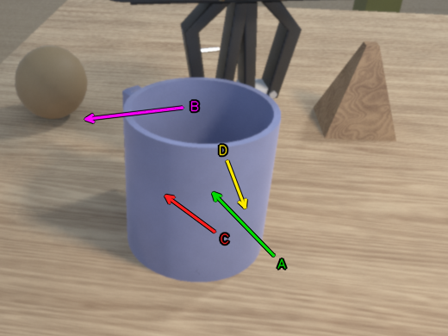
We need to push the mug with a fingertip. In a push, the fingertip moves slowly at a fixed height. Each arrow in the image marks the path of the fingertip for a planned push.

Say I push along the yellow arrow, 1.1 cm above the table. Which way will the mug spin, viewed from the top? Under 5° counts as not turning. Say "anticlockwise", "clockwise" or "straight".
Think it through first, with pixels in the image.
The push goes from (227, 161) to (244, 207).
In the image, it goes mostly down.
The center of mass is at (190, 181). Projected to the push's height, it's at (188, 216).
The push's line passes right of the center of mass.
Pushing down, right of the center of mass, turns it clockwise.
Answer: clockwise
